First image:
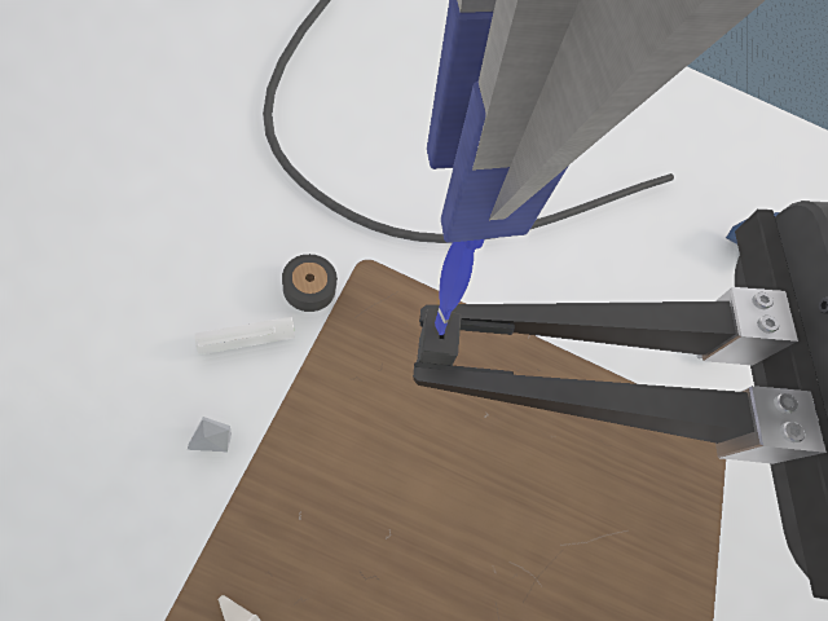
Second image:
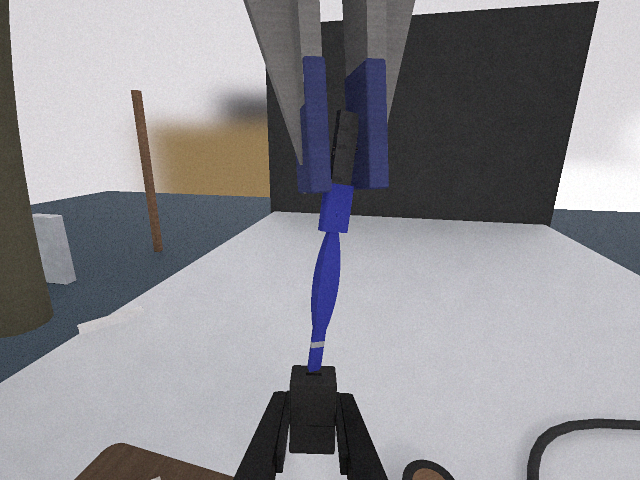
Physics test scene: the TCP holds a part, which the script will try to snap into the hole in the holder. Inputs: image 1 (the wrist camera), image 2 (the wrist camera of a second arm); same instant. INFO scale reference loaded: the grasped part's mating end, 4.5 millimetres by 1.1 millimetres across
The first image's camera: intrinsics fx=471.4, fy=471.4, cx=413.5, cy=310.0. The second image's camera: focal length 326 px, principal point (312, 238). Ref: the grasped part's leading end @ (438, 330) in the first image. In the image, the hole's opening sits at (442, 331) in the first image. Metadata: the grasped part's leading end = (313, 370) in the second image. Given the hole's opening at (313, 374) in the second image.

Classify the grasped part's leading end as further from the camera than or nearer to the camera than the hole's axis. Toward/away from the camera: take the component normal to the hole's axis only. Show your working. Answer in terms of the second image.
The second image: tip at (313, 370), hole at (313, 374)
The first image: tip at (438, 330), hole at (442, 331)
Let g be the gap along the axis, d the offset away from the second image's camera, and s the offset to the right in the second image
s ≈ 0.0 mm
In the second image it looks 1.1 mm out along the axis: 0.85 g + 0.53 d = 1.1
In the first image it looks -1.2 mm across the axis (right is positive): -0.97 d - 0.24 s = -1.2
Solving: g = 0.5 mm, d = 1.2 mm
Answer: further
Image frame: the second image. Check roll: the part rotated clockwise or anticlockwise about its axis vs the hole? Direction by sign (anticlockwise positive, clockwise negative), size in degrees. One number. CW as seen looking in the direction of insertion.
28
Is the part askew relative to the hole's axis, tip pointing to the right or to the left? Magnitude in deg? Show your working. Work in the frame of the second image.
Tip at (313, 370)
50 mm back along its center line: (334, 217)
If it were straight, that would be at (316, 215)
The difference has a component of 17.8 px to the right
At about 3.36 px/mm, that's 17.8 / 3.36 = 5.3 mm
Its rear end leans asin(5.3 / 50) = 6° that way, so its tip points to the left
Answer: left, 6 degrees
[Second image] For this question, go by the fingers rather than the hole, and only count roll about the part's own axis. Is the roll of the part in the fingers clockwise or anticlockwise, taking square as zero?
anticlockwise
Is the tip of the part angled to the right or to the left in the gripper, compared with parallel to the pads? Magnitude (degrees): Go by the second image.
left, 10 degrees
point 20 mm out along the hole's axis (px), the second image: (314, 314)
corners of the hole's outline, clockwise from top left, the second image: (305, 372), (321, 373), (321, 375), (305, 375)
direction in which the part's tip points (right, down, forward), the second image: [-0.12, 0.98, 0.16]
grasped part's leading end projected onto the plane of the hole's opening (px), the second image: (313, 372)
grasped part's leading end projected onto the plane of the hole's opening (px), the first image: (438, 331)
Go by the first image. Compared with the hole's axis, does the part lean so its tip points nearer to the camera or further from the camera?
nearer
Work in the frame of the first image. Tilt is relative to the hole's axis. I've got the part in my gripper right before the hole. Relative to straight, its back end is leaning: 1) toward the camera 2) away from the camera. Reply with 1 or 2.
2
